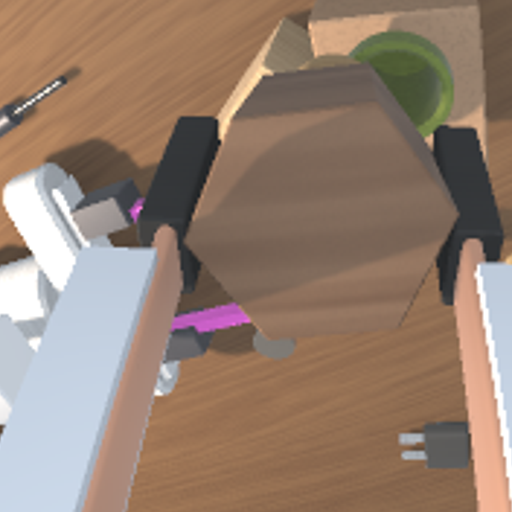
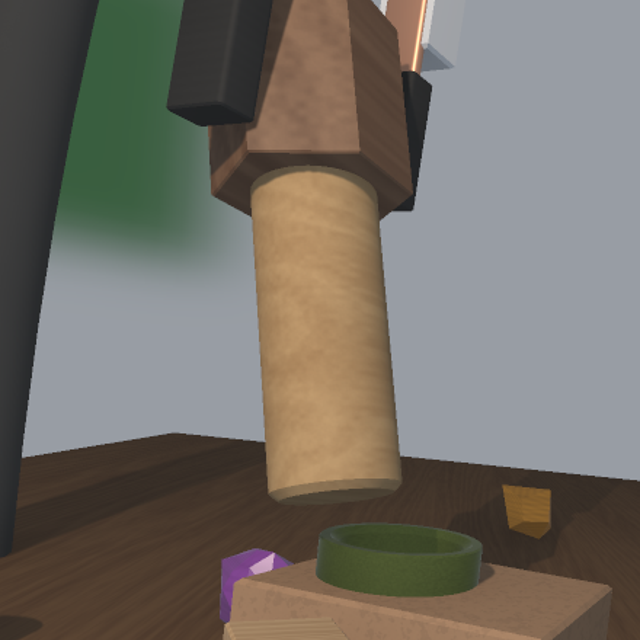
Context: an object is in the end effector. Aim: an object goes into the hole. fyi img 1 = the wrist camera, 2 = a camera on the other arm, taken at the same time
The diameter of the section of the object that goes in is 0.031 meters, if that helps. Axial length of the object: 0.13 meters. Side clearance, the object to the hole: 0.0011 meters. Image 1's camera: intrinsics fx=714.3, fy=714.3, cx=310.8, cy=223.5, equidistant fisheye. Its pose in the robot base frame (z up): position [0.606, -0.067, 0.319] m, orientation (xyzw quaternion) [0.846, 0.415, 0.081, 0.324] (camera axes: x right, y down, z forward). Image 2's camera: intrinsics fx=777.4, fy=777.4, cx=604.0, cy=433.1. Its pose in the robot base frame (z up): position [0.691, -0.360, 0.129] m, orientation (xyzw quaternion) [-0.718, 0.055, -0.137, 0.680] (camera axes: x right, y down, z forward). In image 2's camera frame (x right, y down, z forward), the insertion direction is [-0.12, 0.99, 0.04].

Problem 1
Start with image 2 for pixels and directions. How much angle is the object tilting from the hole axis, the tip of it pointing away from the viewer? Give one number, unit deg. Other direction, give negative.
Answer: -15
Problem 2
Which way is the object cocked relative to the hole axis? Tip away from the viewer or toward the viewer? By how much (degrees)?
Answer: Toward, 15°
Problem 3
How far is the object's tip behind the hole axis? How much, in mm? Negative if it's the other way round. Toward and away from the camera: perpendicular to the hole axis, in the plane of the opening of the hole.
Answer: -14
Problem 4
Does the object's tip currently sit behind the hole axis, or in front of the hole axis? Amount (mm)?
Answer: In front, 14 mm
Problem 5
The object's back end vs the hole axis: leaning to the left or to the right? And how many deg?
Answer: Left, 11°
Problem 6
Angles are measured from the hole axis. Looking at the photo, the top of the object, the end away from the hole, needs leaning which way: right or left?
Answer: right
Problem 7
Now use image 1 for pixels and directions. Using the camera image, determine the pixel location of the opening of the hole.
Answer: (396, 95)
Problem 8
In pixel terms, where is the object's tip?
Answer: (333, 96)
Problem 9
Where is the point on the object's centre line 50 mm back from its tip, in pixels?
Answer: (329, 128)
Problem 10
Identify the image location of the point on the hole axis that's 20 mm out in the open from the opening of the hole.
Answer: (394, 122)
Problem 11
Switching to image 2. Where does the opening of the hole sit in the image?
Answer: (403, 538)
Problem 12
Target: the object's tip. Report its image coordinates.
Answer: (337, 497)
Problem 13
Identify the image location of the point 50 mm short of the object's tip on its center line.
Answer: (323, 302)
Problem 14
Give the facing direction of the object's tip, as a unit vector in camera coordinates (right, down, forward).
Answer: [0.13, 0.98, -0.16]
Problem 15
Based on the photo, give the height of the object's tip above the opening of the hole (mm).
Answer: 12 mm
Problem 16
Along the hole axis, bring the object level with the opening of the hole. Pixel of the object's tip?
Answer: (332, 544)
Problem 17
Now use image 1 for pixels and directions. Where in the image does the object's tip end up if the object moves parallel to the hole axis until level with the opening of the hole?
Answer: (336, 81)
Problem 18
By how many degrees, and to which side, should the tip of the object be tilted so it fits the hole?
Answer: 3° to the right
